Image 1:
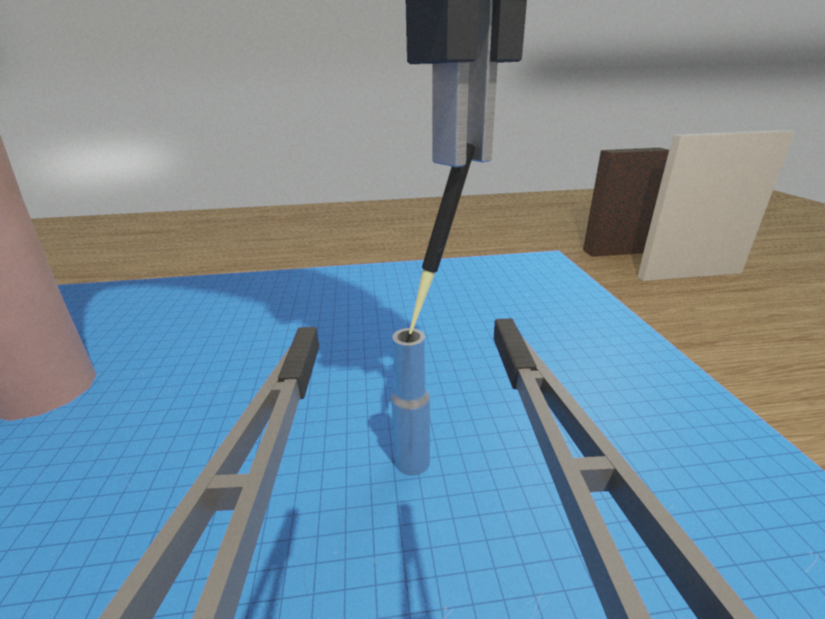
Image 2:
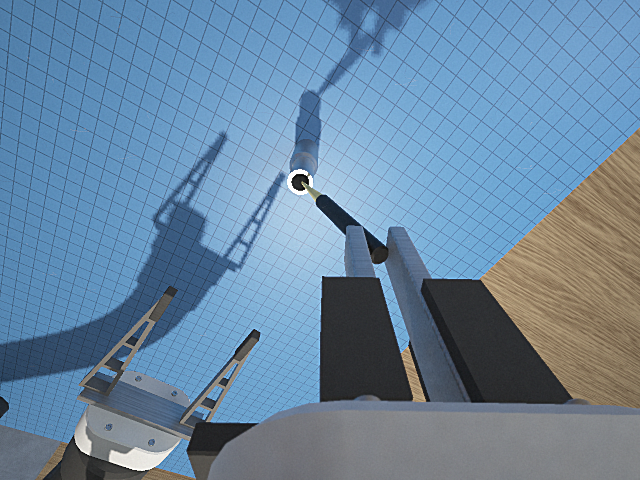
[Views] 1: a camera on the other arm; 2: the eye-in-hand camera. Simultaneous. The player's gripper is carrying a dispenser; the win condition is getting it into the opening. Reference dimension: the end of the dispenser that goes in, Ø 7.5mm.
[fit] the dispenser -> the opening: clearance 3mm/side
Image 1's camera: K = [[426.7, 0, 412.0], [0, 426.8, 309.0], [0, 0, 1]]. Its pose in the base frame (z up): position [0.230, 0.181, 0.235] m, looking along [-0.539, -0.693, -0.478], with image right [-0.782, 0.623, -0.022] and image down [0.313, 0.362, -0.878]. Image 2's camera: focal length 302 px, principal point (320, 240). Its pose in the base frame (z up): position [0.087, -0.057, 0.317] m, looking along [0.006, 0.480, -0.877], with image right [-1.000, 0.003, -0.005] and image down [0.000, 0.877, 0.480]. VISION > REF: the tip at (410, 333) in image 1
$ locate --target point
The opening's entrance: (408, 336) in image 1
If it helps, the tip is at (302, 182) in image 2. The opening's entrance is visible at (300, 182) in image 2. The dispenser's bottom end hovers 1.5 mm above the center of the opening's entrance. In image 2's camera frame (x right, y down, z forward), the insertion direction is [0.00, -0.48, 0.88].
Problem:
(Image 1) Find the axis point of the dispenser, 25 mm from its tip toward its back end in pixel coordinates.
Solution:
(422, 293)
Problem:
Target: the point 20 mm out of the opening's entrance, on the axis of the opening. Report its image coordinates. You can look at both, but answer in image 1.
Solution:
(407, 306)
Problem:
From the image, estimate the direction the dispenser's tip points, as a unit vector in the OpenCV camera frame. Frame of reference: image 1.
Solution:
[-0.28, 0.93, 0.25]
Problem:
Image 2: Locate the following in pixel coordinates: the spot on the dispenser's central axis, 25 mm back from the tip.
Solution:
(314, 193)
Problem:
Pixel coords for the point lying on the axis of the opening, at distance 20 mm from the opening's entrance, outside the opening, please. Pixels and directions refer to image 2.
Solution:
(298, 191)
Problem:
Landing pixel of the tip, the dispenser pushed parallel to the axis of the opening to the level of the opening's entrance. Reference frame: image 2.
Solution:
(302, 181)
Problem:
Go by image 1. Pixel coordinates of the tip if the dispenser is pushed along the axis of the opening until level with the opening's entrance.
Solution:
(410, 335)
